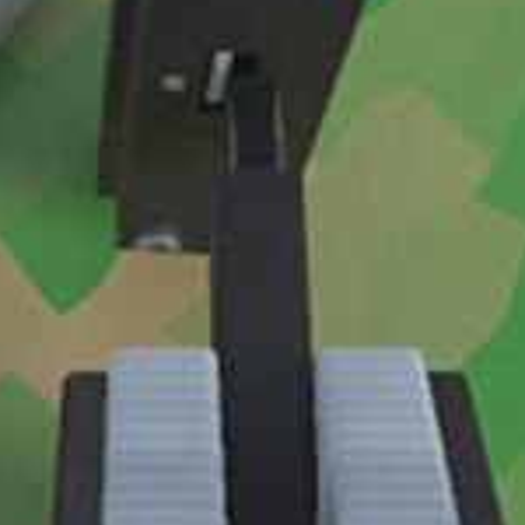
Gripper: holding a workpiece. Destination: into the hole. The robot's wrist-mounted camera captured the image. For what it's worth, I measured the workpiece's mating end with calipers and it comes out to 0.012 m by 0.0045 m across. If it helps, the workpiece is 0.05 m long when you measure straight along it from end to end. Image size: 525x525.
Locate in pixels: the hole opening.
[227, 85]
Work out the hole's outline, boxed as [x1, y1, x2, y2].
[196, 51, 261, 116]
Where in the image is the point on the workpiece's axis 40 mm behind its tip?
[263, 492]
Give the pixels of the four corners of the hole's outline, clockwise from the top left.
[209, 51], [261, 54], [244, 116], [196, 113]
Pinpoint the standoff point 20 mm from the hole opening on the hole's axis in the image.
[223, 281]
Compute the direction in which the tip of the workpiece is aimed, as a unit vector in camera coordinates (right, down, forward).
[0.00, -0.88, 0.47]
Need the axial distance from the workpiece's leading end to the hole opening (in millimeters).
2.6 mm
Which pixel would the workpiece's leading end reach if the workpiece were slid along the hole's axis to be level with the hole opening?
[251, 91]
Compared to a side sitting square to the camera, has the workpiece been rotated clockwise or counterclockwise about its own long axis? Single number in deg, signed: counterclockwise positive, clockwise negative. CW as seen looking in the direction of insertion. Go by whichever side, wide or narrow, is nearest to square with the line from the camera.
-4
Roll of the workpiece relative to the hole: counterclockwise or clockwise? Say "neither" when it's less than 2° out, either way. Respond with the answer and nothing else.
counterclockwise
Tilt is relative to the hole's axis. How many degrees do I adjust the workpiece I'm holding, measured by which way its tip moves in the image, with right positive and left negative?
2°
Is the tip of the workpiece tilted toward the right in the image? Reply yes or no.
no
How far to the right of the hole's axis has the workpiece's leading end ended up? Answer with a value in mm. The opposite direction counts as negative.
+2.3
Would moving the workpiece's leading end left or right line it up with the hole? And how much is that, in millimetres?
left, 2.3 mm
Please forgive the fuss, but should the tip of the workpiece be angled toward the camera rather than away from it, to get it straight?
Yes
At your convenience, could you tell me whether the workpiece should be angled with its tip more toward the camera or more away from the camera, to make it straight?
Toward
